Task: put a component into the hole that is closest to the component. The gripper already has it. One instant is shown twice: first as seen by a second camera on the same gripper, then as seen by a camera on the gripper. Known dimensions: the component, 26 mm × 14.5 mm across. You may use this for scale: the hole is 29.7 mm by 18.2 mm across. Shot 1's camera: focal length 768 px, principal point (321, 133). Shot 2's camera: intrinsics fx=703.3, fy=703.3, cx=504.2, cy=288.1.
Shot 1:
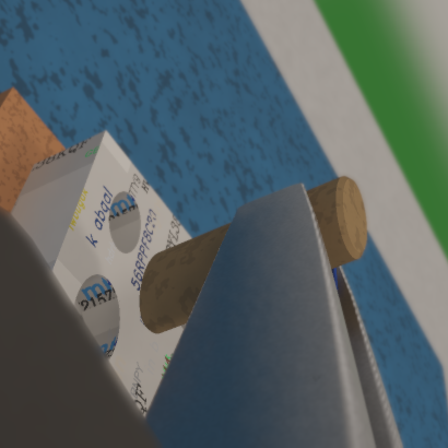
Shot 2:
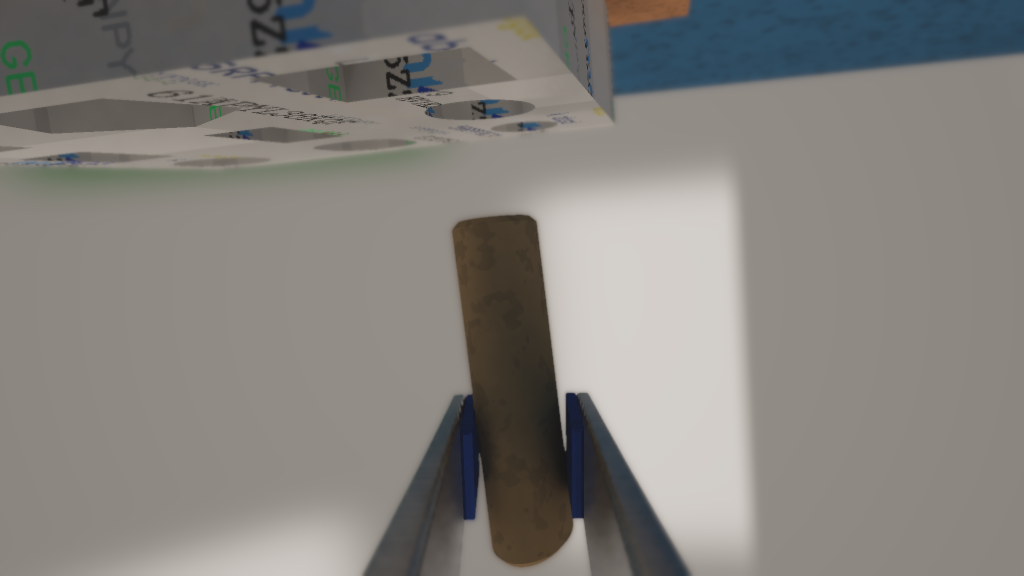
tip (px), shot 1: (157, 292)
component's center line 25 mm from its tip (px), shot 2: (511, 358)
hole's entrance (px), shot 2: (481, 110)
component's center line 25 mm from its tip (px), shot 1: (237, 260)
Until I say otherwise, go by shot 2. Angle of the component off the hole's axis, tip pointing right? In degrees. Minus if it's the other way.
-2
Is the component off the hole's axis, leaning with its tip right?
no
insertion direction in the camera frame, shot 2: [-0.10, -0.99, -0.14]
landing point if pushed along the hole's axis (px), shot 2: (484, 110)
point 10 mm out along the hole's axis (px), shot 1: (128, 306)
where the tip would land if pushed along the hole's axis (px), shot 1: (97, 317)
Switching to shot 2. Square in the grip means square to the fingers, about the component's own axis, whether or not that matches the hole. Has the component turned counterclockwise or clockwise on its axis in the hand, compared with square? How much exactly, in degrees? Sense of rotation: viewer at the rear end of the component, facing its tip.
11° counterclockwise
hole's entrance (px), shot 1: (97, 319)
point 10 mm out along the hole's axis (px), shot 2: (487, 169)
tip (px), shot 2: (494, 219)
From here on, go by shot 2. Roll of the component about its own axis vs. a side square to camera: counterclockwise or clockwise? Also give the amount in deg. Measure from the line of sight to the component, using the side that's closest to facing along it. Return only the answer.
13° counterclockwise
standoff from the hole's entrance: 18.8 mm
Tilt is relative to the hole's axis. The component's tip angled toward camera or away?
away
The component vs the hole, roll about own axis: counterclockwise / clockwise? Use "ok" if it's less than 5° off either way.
ok
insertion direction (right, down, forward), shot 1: [-0.89, 0.39, 0.22]
